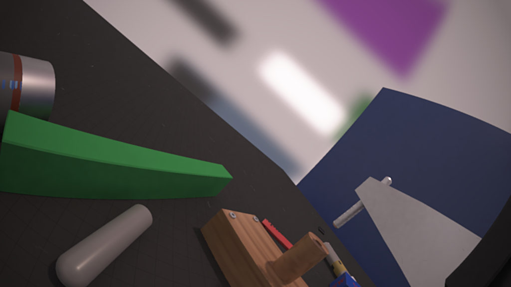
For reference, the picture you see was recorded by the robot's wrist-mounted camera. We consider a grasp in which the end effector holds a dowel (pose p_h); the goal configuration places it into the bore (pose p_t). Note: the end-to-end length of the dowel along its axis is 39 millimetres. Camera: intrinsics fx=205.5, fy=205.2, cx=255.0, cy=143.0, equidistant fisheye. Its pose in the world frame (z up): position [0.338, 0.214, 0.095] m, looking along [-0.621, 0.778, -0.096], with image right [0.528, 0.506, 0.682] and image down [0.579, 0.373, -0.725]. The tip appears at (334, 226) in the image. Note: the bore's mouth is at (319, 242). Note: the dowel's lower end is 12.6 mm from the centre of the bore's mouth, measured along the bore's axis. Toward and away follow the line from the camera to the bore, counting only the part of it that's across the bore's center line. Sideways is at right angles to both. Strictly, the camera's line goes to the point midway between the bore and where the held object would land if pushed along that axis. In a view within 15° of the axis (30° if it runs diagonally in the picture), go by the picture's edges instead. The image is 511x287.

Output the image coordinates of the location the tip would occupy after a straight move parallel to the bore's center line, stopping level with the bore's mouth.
(317, 241)

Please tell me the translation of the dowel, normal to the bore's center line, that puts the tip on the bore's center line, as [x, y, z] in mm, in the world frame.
[1.1, 0.7, 0.0]

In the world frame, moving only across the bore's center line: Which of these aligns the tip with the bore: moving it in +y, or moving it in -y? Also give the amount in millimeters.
Unclear from this view: probably between 7.0 mm -y and 4.0 mm +y. I'd look again from closer, or from another side.

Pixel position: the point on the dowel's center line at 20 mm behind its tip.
(363, 202)

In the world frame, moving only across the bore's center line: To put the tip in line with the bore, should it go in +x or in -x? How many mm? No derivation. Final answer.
+x, 1.1 mm

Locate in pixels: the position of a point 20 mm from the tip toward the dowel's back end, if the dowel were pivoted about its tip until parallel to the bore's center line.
(361, 199)

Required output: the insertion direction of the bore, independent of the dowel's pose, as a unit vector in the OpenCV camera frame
[-0.68, 0.73, 0.10]

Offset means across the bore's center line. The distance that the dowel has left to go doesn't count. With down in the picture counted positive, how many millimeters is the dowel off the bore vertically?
-1.2 mm

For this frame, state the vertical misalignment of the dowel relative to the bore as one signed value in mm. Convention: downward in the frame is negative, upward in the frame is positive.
+1.2 mm

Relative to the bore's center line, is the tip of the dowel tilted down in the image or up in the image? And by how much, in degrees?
up, 7°

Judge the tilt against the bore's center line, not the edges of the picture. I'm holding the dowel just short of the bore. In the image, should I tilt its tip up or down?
Down

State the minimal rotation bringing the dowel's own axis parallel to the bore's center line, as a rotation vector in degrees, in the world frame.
[2, -7, 0]
